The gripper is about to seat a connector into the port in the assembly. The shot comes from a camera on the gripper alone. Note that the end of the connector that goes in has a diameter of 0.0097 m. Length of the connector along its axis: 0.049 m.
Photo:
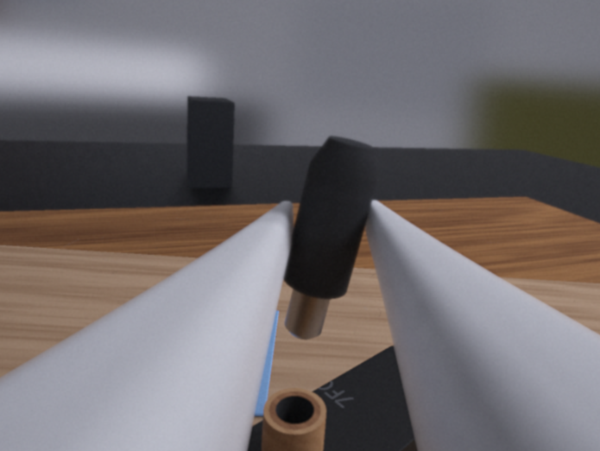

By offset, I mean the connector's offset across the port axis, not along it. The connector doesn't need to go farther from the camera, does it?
Yes, it does.
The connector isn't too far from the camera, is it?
No, it isn't.
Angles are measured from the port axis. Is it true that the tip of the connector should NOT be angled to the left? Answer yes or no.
yes
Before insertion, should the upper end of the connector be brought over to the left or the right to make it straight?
left
